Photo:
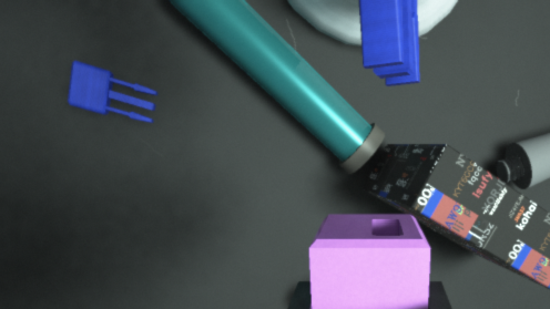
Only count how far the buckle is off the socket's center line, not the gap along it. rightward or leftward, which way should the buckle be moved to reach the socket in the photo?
leftward
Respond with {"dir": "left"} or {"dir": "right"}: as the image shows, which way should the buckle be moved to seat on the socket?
{"dir": "left"}
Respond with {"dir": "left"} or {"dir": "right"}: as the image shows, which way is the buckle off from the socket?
{"dir": "right"}
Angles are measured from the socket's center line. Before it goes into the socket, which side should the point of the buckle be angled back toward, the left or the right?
It should be angled back toward the left.
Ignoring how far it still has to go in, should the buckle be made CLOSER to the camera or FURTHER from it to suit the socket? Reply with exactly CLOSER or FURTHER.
FURTHER
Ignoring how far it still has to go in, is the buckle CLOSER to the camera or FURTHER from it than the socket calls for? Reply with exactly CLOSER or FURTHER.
CLOSER
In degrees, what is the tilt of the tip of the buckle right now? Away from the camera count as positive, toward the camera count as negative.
-6.4°
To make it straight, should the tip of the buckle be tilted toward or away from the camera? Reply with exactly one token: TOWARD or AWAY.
AWAY
